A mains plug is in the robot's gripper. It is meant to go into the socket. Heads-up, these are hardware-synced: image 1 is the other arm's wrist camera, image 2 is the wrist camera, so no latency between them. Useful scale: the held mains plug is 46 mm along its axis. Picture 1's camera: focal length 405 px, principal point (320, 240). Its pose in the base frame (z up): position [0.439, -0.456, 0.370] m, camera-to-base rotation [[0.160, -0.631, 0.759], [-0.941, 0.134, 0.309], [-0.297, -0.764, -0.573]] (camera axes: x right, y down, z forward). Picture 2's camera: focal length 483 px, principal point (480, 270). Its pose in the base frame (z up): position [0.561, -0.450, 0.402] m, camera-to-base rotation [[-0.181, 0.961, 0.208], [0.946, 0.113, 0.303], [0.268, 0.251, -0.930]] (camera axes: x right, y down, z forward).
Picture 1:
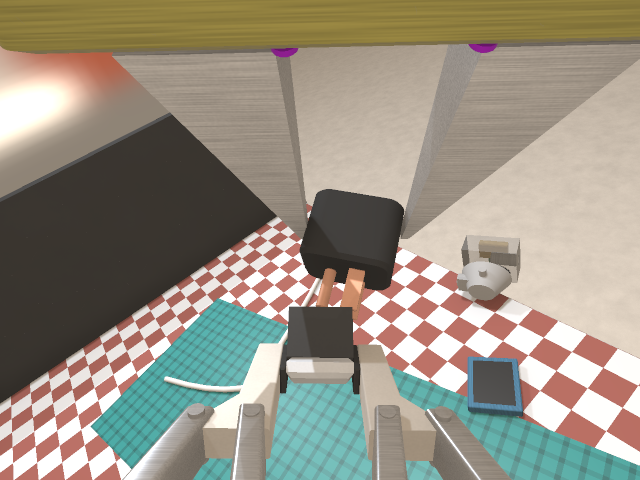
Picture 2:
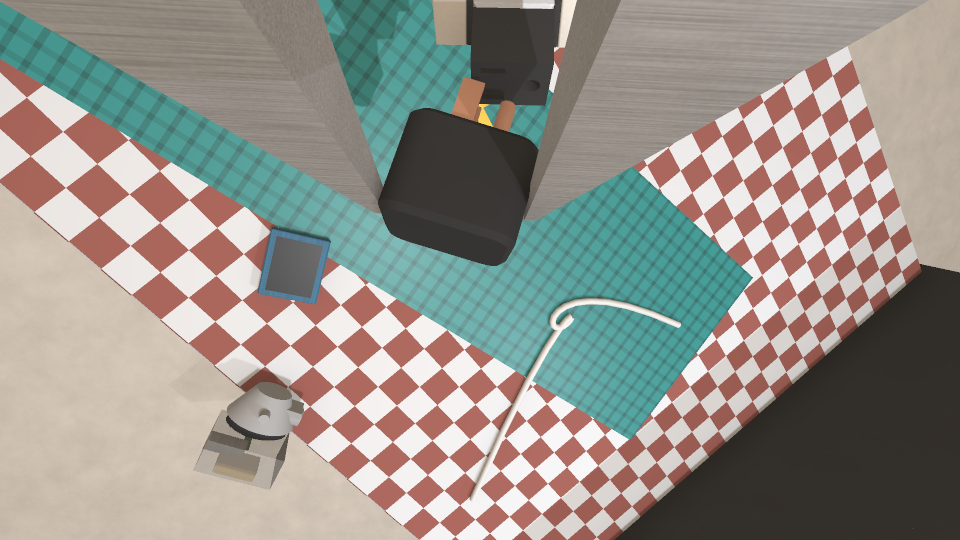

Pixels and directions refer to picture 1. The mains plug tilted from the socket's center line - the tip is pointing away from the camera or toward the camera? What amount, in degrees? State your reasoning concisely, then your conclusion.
Tip at (335, 311)
30 mm back along its center line: (352, 242)
If it were straight, that would be at (335, 241)
The difference has a component of 0.2 px toward the camera
At about 1.01 px/mm, that's 0.2 / 1.01 = 0.2 mm
Its tail end leans asin(0.2 / 30) = 0° that way
Final answer: 0°
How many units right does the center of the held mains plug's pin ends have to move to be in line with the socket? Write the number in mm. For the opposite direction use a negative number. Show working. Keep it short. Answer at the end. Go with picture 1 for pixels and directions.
Tip at (335, 311), socket at (320, 314)
Gap along the axis ≈ 2.1 mm
Pushed straight in, it lands at (335, 316)
Its miss has a component of 15.2 px right
Scale that way ≈ 2.62 px/mm
Offset = 15.2 / 2.62 = 5.8 mm
Final answer: -5.8
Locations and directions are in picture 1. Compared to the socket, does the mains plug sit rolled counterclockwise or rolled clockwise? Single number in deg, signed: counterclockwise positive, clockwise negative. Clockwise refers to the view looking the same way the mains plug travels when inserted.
-6
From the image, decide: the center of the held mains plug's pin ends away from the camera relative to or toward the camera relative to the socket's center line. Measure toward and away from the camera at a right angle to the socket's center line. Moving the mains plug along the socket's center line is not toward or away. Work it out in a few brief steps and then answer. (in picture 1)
Picture 1: tip at (335, 311), socket at (320, 314)
Picture 2: tip at (489, 98), socket at (510, 85)
Let g be the gap along the axis, d the offset away from picture 1's camera, and s the offset to the right in picture 1
s ≈ 5.8 mm
In picture 1 it looks 1.1 mm out along the axis: 0.97 g - 0.26 d = 1.1
In picture 2 it looks 3.7 mm out along the axis: 0.83 g + 0.56 d - 0.02 s = 3.7
Solving: g = 2.1 mm, d = 3.7 mm
Final answer: Away
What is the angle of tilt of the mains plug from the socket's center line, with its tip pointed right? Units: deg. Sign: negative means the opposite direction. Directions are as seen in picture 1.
-14
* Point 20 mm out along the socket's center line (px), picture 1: (321, 264)
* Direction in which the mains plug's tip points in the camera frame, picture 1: [-0.25, 0.88, -0.40]
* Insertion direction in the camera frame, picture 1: [-0.01, 0.90, -0.43]
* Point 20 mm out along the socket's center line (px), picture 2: (508, 148)
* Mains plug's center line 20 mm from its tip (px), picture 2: (470, 157)
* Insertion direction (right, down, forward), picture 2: [0.04, -0.97, 0.23]
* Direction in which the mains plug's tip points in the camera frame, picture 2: [0.28, -0.93, 0.23]
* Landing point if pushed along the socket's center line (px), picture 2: (490, 92)
